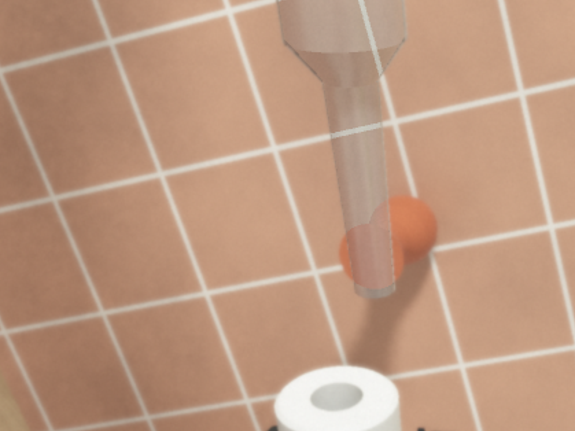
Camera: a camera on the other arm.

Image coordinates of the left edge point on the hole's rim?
[309, 399]
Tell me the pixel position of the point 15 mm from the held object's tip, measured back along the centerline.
[354, 115]
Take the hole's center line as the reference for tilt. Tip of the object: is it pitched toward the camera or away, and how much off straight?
Toward, 2.4°
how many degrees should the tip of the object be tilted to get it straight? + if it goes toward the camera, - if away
-2.4°
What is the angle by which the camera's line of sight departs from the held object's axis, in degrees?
64.9
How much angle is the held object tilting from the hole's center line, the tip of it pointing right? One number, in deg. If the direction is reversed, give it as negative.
1.2
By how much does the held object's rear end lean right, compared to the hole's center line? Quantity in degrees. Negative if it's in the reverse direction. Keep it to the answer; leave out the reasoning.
-1.2
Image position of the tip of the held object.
[375, 289]
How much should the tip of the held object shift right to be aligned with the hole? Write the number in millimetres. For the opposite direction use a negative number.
-4
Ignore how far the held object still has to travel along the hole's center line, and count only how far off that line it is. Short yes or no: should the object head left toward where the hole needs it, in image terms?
Yes
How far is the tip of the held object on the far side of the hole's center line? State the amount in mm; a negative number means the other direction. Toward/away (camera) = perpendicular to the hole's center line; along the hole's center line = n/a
4
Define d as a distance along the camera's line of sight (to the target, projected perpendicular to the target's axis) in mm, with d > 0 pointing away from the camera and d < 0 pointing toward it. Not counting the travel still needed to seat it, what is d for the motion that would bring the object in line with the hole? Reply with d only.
-4
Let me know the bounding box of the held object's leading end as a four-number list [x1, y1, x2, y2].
[354, 281, 395, 298]
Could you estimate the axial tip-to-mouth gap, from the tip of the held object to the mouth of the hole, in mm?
8
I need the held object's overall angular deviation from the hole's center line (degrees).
2.6
